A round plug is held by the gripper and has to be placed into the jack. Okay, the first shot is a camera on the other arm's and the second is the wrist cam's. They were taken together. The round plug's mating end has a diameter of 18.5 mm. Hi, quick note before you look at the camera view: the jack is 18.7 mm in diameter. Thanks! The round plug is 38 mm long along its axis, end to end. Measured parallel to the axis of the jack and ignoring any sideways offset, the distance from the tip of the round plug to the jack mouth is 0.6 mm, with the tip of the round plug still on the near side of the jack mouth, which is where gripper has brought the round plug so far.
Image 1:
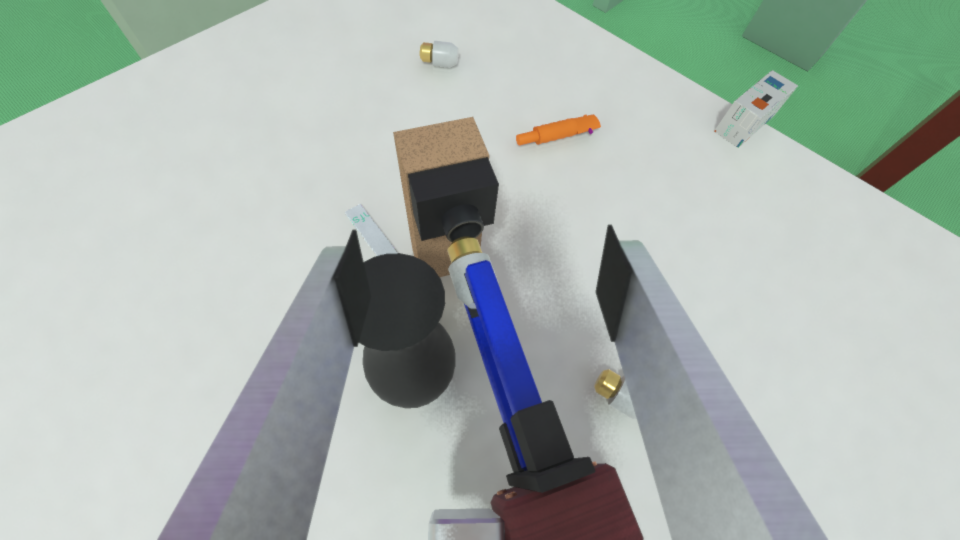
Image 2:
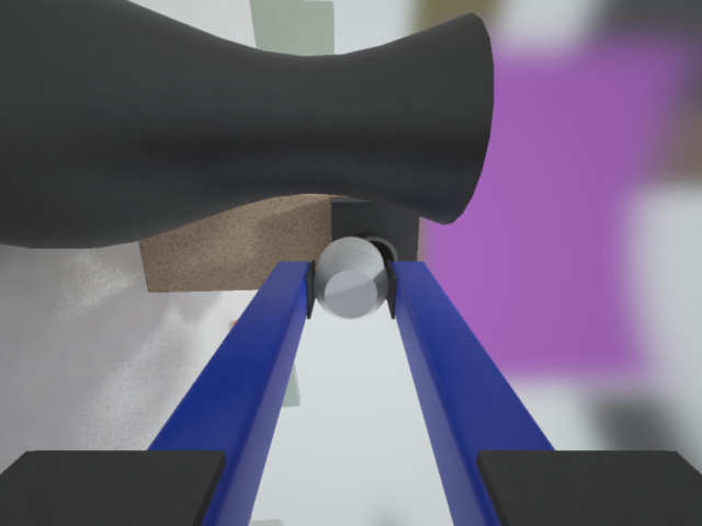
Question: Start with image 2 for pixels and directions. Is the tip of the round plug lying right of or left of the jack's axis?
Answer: Left
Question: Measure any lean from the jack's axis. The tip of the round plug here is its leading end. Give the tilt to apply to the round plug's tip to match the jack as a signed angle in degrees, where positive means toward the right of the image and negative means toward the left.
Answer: -4°
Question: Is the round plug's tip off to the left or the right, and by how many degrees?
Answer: The right, 4°
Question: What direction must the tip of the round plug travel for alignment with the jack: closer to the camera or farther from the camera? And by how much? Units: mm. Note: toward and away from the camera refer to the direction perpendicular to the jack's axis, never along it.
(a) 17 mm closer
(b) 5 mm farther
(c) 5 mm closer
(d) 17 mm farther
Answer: b
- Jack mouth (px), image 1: (465, 232)
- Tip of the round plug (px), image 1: (461, 242)
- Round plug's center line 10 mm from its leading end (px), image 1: (466, 257)
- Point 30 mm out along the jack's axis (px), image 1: (481, 278)
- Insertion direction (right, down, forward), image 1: [-0.30, -0.85, 0.43]
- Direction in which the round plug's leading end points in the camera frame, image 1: [-0.31, -0.88, 0.37]
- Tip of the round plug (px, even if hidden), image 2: (350, 257)
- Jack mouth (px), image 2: (372, 262)
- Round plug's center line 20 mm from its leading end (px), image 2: (351, 274)
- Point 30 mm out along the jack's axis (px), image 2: (384, 289)
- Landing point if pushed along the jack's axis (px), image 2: (350, 257)
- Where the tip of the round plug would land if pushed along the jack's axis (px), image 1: (461, 241)
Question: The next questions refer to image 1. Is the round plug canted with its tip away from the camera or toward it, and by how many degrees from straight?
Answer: Tip toward the camera, 4°
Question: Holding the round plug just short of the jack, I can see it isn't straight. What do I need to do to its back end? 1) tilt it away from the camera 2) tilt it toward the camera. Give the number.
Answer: 2
